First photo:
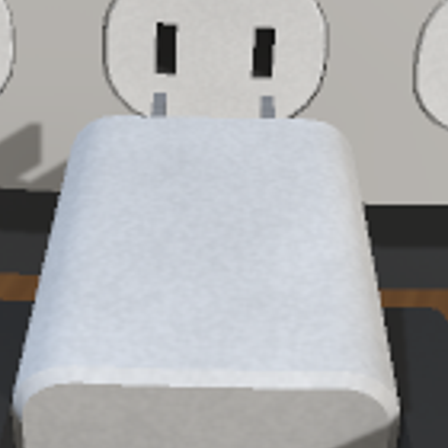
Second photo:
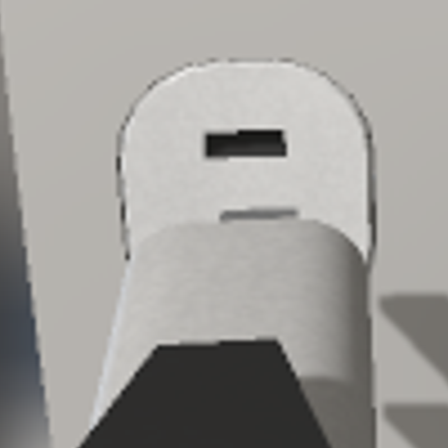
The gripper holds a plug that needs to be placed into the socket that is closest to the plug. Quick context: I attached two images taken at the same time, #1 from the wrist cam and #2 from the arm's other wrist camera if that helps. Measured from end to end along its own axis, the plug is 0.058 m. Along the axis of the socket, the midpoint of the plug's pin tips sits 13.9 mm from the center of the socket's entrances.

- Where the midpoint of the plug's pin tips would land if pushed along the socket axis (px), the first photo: [214, 62]
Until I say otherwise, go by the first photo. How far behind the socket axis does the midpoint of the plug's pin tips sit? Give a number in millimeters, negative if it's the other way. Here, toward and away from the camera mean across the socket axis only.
1.6
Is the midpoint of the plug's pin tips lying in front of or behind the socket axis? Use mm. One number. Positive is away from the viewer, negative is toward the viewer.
1.6
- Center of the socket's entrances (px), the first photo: [214, 51]
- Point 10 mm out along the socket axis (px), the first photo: [214, 88]
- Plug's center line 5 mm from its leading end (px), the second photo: [263, 310]
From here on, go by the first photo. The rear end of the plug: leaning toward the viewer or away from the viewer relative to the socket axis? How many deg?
Toward, 2 deg
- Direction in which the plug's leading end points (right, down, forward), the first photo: [0.00, -0.35, 0.94]
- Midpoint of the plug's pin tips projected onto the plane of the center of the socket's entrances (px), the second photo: [265, 205]
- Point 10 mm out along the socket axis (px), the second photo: [246, 258]
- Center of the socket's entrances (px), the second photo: [248, 205]
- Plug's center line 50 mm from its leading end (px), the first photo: [206, 398]
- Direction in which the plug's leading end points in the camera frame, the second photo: [0.03, -0.40, 0.92]
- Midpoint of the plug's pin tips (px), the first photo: [213, 116]
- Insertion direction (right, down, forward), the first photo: [-0.01, -0.39, 0.92]
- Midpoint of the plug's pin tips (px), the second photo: [265, 280]
